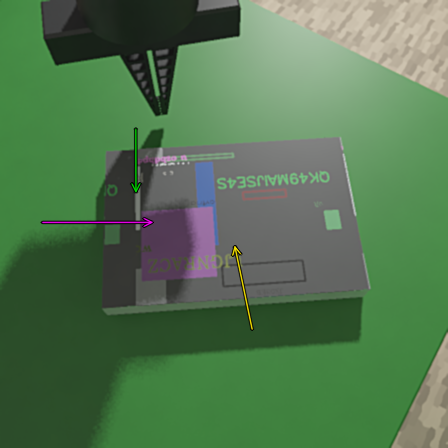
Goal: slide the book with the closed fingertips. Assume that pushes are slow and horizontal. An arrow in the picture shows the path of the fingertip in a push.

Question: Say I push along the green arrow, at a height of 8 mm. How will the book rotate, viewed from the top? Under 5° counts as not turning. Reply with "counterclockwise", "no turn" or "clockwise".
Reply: counterclockwise
